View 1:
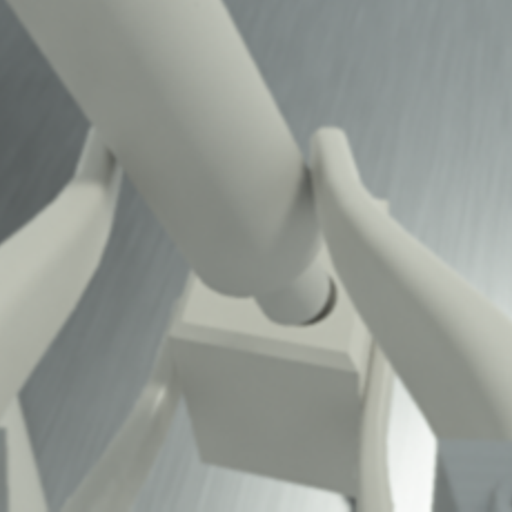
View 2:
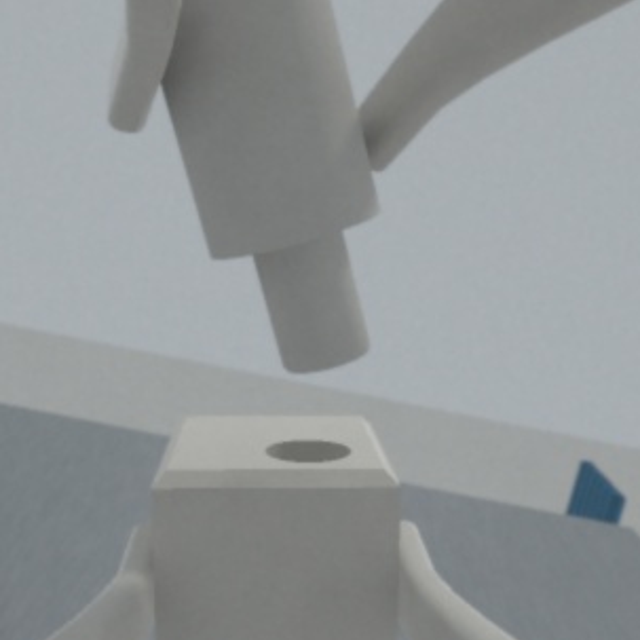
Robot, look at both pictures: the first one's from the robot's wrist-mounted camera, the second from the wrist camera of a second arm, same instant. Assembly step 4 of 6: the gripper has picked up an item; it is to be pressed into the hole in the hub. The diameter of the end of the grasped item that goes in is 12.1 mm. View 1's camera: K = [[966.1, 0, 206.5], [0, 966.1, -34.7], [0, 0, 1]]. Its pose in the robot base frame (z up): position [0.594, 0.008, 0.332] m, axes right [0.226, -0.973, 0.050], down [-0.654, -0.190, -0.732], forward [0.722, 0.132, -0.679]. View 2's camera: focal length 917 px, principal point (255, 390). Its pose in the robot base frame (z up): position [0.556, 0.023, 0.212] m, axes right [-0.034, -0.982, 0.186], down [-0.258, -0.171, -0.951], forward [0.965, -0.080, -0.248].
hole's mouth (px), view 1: (301, 294)
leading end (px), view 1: (295, 293)
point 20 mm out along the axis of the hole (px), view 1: (293, 223)
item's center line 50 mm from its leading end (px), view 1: (171, 87)
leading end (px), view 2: (327, 358)
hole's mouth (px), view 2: (307, 450)
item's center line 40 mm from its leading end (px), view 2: (247, 54)
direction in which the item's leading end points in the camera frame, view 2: [0.27, 0.93, 0.26]
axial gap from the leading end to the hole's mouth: 15.6 mm
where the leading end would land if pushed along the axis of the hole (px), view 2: (326, 470)
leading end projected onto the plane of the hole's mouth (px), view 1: (301, 347)

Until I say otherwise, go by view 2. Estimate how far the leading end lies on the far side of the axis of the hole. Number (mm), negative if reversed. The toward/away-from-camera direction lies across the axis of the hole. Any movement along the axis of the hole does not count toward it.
-10.2

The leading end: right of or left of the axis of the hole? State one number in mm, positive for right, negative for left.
+2.7

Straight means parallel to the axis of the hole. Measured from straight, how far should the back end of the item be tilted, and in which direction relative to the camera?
5°, away from the camera

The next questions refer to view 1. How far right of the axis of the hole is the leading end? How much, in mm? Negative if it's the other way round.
-1.1

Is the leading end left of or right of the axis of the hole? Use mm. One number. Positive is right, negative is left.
-1.1
